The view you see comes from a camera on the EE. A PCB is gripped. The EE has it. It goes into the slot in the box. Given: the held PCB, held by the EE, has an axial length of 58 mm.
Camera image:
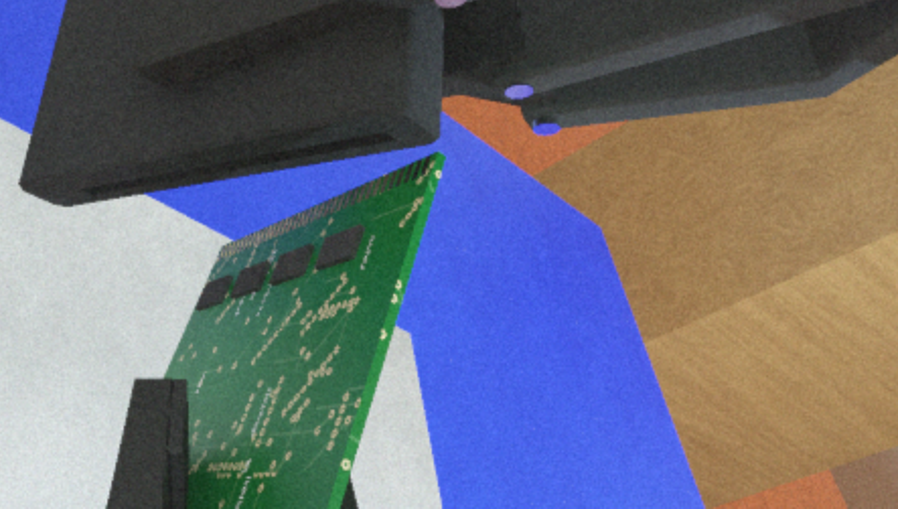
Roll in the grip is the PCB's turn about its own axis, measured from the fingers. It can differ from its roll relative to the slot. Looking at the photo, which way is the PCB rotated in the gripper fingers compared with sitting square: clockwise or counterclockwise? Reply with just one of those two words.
clockwise
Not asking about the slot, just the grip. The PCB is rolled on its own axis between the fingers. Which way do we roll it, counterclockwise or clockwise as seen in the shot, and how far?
Counterclockwise, 31°
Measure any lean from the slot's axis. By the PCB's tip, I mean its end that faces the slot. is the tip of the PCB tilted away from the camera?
yes
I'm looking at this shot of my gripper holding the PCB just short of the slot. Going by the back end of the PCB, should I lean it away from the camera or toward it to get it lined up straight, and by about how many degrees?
Away from the camera, 9°
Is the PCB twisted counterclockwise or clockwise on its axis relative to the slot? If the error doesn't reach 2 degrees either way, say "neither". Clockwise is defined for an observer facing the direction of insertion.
counterclockwise
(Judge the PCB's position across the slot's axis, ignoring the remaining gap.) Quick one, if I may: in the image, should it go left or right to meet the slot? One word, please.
left
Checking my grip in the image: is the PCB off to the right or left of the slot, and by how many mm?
Right, 18 mm
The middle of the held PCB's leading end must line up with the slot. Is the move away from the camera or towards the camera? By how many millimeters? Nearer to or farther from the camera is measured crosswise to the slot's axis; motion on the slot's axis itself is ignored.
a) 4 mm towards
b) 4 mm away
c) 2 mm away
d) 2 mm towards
a
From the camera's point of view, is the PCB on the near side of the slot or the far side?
The far side.
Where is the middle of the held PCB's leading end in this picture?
(316, 207)
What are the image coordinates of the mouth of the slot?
(219, 167)
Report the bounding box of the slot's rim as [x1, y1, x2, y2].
[80, 132, 397, 195]
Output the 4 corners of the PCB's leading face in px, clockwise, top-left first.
(225, 243), (432, 152), (441, 158), (231, 248)
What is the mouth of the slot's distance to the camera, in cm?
16.6 cm
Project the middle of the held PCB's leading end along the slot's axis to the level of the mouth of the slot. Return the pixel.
(318, 189)
